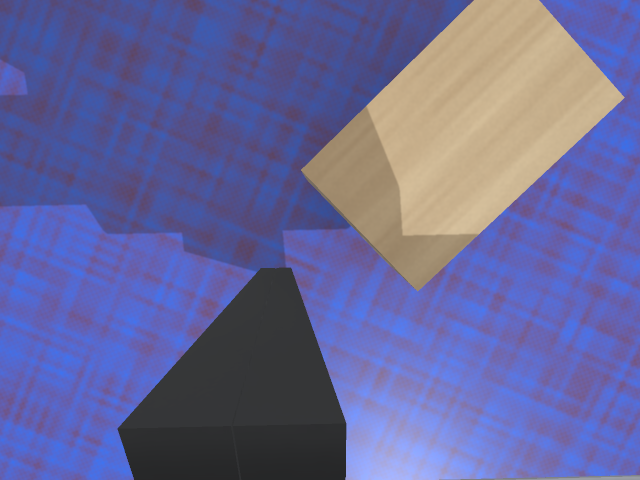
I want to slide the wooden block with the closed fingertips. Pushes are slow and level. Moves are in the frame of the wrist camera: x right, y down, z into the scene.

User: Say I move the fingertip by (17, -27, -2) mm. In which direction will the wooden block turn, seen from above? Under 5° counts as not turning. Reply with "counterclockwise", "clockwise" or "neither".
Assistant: clockwise

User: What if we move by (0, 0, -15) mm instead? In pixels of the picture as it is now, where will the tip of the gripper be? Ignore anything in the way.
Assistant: (271, 299)

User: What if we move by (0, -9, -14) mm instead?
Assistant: (271, 253)
